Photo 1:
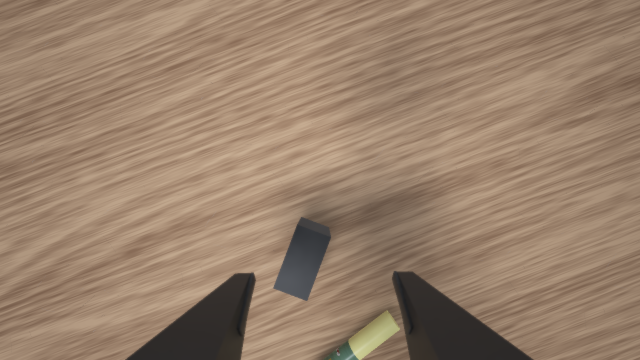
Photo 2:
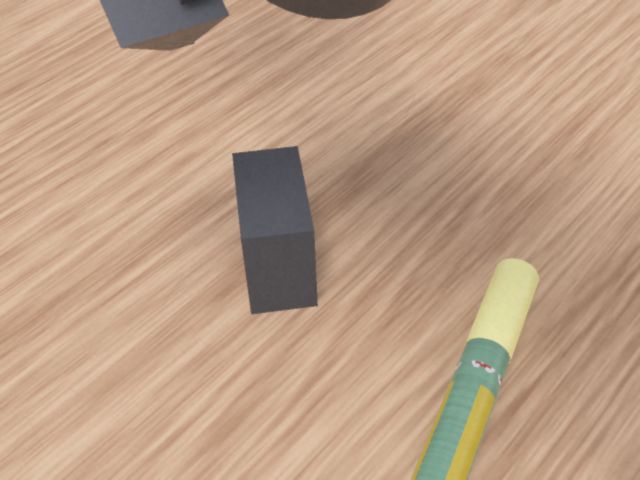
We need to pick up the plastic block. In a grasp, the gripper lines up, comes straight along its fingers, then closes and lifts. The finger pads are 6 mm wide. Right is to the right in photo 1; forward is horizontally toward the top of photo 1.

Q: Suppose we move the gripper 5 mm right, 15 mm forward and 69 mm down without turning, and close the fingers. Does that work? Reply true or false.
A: false

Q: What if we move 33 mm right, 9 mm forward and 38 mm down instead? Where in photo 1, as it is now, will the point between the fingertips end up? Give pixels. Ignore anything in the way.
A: (377, 236)

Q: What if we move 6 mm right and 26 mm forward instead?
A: (337, 217)

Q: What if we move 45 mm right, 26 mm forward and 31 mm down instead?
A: (401, 209)
